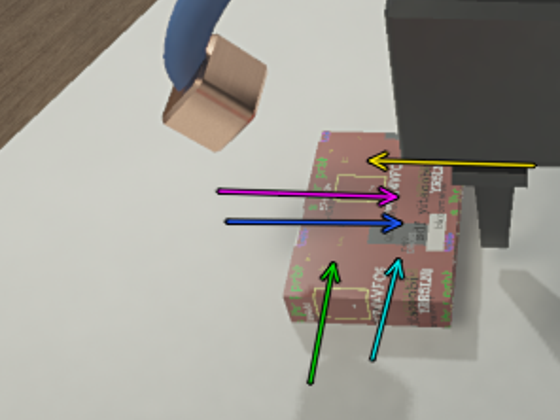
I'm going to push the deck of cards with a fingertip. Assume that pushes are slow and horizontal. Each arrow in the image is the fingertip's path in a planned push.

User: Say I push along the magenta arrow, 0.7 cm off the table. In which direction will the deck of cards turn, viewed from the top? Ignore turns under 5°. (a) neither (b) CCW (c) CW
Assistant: c
